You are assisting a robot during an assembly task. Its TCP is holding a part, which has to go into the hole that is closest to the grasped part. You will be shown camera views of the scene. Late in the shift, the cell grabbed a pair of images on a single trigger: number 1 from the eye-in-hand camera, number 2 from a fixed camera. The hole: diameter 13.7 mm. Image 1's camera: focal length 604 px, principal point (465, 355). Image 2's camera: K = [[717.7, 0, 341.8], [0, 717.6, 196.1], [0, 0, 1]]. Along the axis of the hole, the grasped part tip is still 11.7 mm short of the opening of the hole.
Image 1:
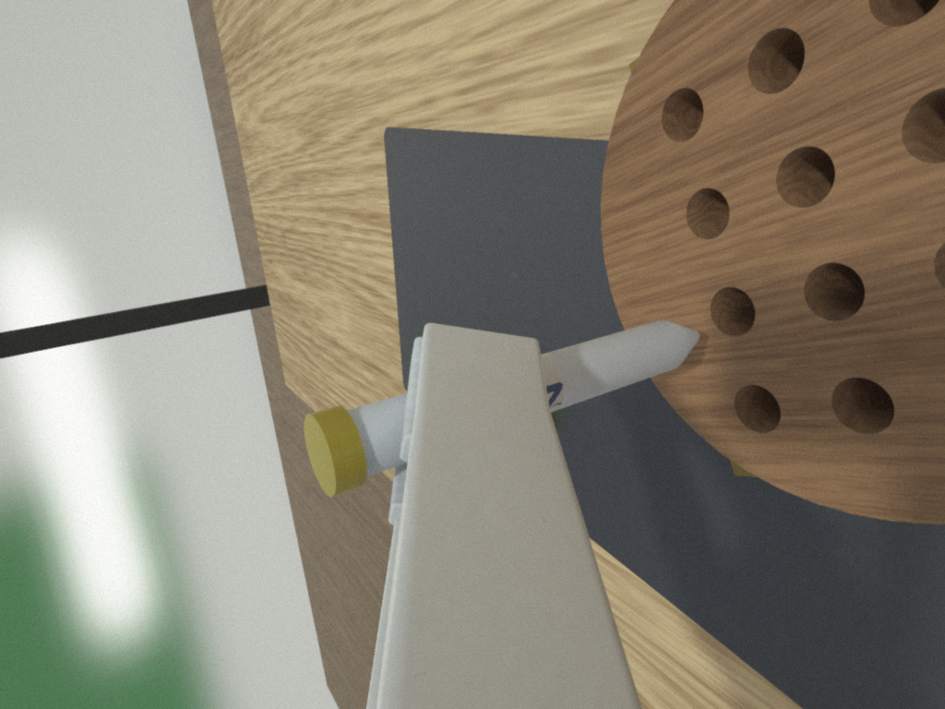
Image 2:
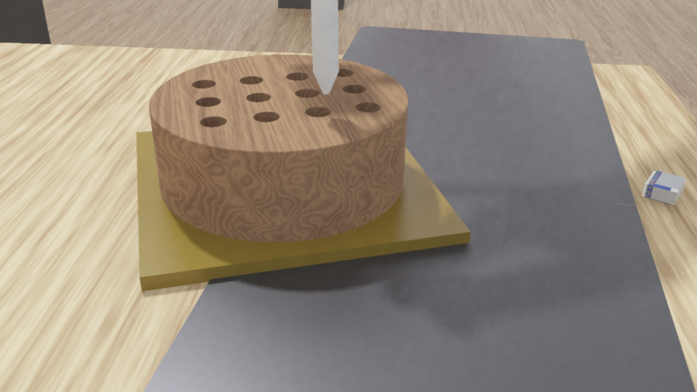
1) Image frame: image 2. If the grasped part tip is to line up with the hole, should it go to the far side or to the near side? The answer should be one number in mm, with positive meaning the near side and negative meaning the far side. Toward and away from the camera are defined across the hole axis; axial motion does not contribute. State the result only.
-3

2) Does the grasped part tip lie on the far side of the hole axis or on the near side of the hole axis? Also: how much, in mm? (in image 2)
near side, 3 mm

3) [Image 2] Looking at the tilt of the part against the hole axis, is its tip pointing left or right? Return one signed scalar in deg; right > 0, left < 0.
1

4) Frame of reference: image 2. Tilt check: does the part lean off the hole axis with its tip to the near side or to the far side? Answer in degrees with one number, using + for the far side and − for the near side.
0

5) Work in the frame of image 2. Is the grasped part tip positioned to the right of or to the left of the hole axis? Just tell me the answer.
right
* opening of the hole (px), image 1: (732, 311)
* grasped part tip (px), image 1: (694, 335)
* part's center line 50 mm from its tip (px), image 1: (550, 381)
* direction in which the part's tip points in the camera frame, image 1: [0.84, -0.22, 0.49]
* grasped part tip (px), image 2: (326, 93)
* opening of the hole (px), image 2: (318, 112)
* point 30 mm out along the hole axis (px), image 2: (317, 56)
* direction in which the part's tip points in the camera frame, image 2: [0.01, 0.87, 0.49]
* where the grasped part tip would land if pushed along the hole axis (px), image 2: (326, 114)
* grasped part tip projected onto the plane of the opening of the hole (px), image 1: (722, 326)
